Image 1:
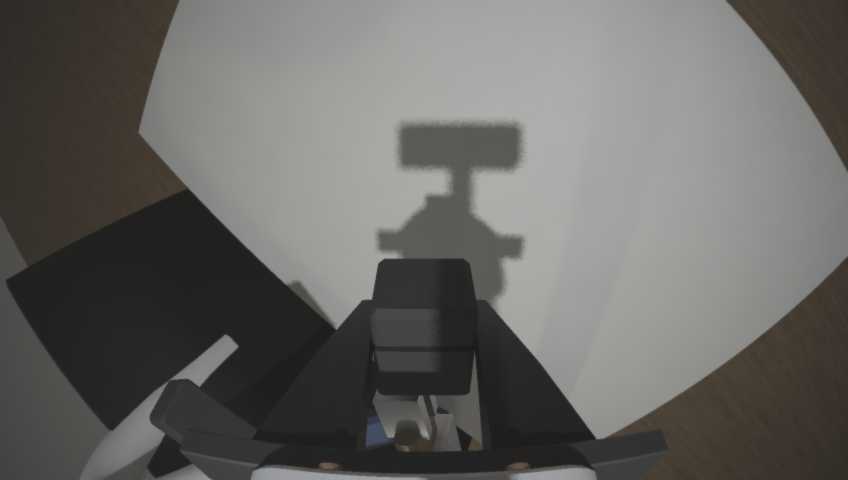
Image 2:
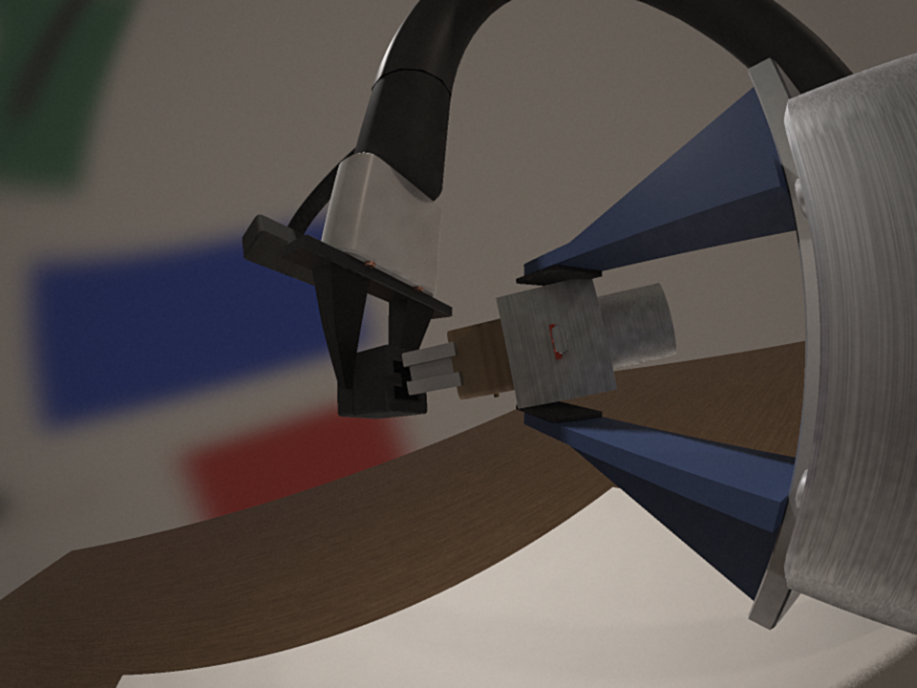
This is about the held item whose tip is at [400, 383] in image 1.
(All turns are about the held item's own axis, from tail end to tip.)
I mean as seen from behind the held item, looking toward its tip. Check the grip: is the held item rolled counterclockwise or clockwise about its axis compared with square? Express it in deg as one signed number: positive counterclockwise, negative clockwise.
-3
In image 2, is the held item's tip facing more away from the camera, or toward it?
away
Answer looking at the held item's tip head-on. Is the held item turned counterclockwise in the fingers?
yes
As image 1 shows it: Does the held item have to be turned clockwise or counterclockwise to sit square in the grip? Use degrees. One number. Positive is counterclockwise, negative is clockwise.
-3
